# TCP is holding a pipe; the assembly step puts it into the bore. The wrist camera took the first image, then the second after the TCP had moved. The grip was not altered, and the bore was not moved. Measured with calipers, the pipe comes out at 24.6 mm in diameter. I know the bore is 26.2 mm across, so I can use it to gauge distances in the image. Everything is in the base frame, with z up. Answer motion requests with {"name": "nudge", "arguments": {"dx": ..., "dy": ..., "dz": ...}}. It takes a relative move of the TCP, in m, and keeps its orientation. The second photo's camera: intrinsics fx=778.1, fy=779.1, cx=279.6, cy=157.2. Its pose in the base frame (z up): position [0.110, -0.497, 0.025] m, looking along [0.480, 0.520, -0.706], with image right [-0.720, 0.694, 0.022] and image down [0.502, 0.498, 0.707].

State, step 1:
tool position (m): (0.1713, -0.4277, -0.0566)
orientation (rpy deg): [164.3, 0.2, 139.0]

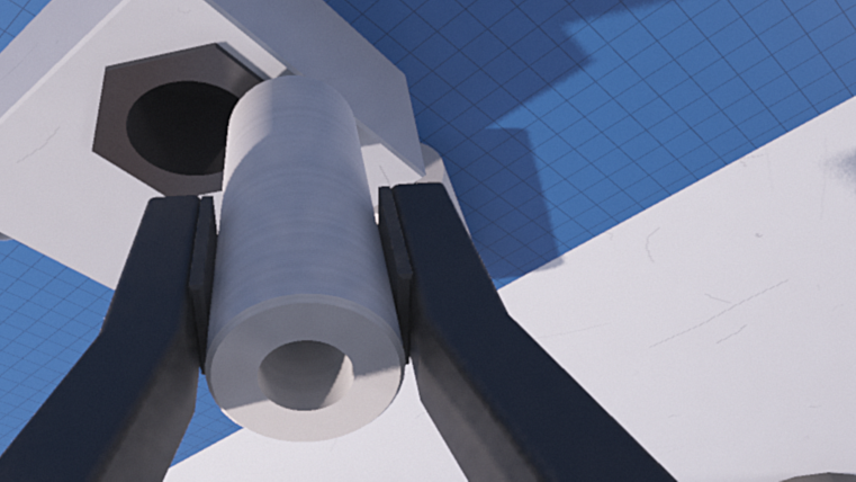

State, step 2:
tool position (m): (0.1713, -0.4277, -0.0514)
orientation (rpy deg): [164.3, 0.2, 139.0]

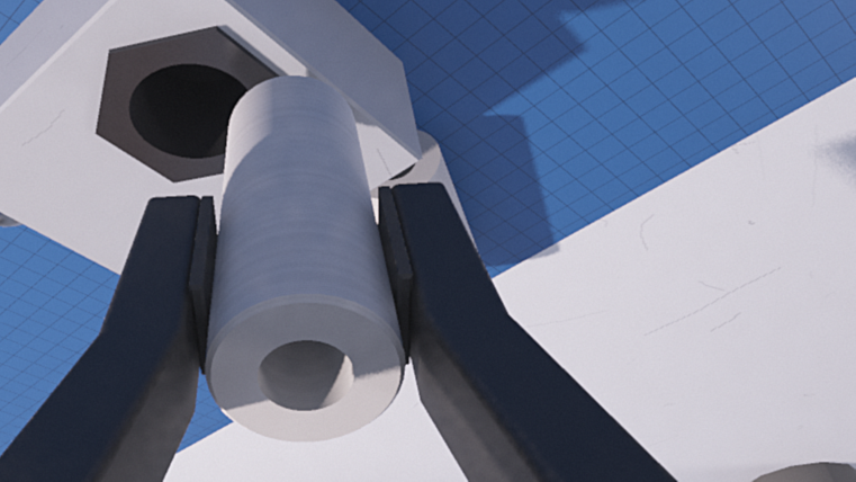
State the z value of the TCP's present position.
-0.0514
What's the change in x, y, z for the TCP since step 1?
(0.0000, 0.0000, 0.0052)
